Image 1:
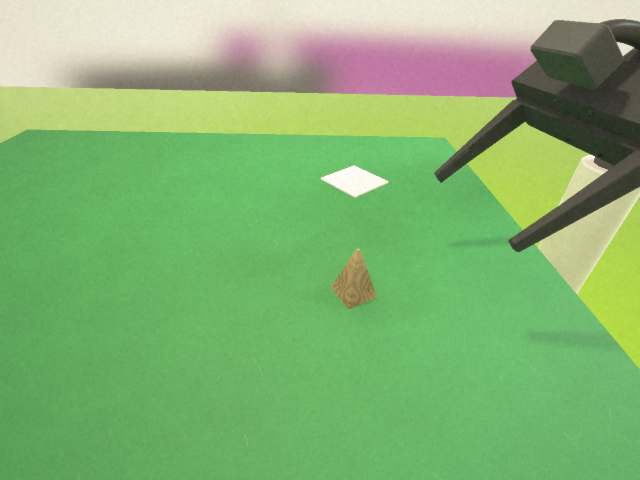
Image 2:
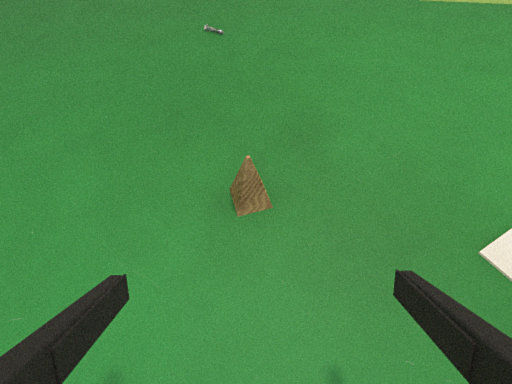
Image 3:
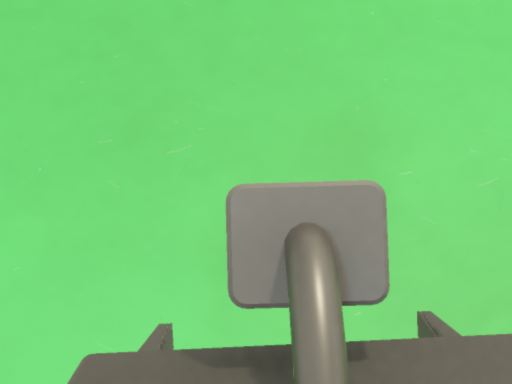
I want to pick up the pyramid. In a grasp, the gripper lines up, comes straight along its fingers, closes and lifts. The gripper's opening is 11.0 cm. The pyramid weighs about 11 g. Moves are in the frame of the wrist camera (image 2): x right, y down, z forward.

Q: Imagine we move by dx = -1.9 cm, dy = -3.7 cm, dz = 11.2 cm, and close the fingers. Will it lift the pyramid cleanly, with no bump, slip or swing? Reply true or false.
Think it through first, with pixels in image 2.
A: Open fingertips: (170, 194) and (301, 191)
Their height above the table: 1.2 cm
Way in: clear.
The fingers overlap it by 1.4 cm from their tips.
Width at the pads: 2.6 cm
Once gripped, the pads press on it about 15° from head-on.
Weight: about 11 g
Center of mass: (249, 188)
The pads can hold that.
Answer: true

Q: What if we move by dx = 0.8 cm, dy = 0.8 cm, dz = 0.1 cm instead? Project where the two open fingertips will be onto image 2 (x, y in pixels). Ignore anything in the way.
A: (148, 303) and (411, 300)

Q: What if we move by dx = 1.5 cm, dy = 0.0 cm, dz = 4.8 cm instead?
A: (192, 257) and (377, 254)

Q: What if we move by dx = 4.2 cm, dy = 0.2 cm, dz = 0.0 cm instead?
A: (230, 291) and (496, 287)

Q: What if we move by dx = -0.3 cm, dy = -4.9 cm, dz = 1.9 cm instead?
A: (140, 172) and (366, 167)

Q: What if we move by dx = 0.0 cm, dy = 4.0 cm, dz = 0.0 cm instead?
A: (128, 383) and (393, 380)

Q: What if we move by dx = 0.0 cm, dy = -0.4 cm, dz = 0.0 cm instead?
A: (128, 277) and (393, 273)
